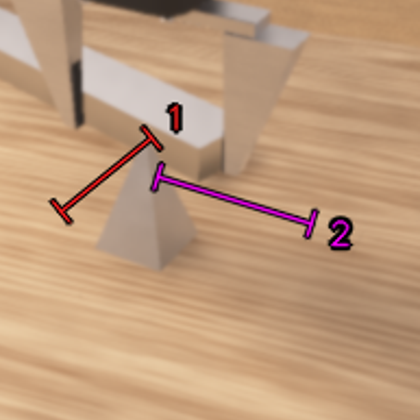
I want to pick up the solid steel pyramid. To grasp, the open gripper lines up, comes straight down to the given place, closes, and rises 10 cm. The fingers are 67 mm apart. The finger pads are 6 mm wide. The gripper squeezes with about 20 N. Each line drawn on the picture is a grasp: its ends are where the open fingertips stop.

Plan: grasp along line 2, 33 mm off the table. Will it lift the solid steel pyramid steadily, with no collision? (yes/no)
no
